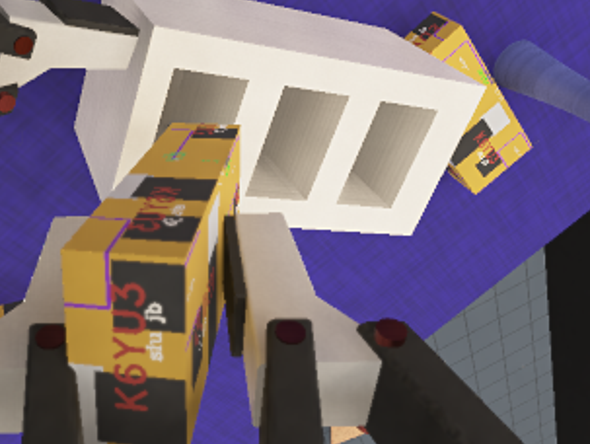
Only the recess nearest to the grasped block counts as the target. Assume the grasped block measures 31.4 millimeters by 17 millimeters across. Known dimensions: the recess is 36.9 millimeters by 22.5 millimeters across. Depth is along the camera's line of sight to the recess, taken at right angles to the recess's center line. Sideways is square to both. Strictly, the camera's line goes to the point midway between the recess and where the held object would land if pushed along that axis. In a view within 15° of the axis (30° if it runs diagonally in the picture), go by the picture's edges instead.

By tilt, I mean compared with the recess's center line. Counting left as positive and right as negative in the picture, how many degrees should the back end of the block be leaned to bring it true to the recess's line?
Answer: -16°

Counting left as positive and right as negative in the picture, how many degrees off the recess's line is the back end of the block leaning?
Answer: 16°

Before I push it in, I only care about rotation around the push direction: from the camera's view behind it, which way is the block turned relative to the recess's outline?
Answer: Counterclockwise

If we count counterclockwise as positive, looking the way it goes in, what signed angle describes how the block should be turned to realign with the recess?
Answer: -16°

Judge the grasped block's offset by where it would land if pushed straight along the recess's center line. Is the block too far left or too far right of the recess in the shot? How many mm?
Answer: Left, 5 mm

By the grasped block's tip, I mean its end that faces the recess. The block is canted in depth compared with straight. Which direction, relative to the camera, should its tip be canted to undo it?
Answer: Toward the camera

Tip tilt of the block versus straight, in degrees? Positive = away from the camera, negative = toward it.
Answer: +27°

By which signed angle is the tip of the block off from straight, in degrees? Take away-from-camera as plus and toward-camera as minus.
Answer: +27°
